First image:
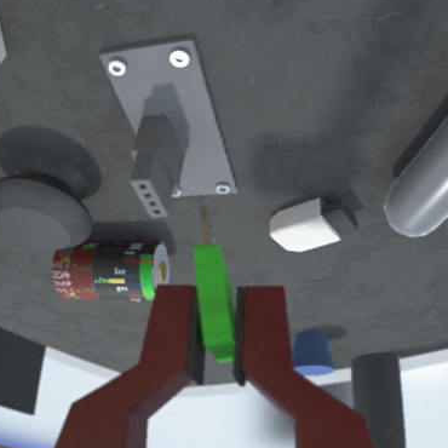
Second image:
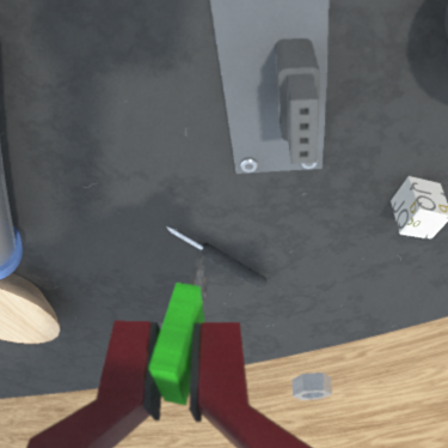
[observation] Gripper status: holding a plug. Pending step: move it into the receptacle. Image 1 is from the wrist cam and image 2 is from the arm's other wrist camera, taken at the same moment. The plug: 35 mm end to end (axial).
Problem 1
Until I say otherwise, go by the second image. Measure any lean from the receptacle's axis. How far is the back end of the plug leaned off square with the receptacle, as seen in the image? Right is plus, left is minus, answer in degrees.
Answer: -10°
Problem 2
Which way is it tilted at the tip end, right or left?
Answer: right
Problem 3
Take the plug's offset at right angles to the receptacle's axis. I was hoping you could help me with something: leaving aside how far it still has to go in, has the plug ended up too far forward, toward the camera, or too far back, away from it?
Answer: back
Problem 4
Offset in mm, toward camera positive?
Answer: -25.8 mm
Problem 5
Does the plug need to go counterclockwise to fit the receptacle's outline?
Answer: Yes
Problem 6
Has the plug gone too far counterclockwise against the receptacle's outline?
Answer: No
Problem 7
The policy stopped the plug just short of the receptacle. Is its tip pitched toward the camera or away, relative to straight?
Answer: Its tip is pitched away from the camera.
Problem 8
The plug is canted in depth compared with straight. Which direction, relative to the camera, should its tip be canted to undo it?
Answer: Toward the camera
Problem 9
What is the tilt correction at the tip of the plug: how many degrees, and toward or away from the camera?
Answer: 5° toward the camera
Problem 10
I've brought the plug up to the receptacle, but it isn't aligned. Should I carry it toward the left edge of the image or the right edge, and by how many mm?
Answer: The right edge, 28.7 mm
